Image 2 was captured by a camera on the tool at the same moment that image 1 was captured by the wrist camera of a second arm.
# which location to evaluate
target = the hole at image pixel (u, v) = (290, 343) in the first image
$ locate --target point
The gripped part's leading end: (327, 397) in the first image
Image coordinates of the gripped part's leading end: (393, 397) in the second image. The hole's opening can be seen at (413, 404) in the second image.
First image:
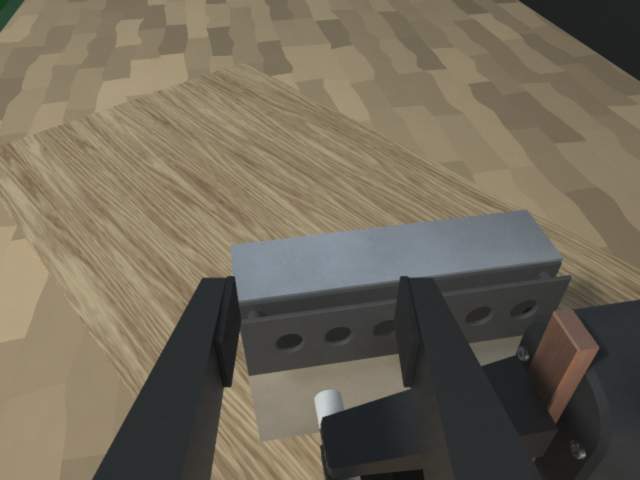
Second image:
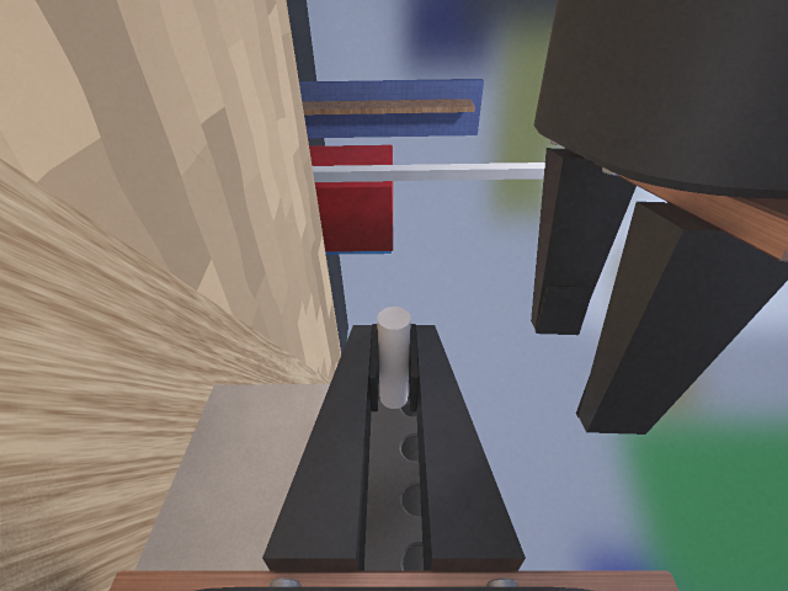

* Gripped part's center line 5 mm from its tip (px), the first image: (330, 410)
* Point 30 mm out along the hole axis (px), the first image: (301, 421)
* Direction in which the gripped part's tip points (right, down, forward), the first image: [-0.16, -0.65, 0.74]
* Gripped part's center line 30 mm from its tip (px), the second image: (393, 334)
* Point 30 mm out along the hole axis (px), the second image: (414, 352)
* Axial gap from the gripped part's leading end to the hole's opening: 19 mm
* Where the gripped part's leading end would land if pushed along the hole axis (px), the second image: (394, 428)
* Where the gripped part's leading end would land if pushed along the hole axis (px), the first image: (318, 351)
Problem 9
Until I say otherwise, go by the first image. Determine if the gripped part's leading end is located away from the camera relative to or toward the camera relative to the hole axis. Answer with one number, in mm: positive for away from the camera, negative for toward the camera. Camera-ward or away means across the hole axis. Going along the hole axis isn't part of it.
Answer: +8
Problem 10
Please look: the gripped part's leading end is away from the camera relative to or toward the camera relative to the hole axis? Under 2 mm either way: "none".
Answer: Away
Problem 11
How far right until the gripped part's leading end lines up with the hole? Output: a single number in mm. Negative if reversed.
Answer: -10
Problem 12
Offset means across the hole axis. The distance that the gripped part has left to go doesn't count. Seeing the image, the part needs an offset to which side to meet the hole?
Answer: The left
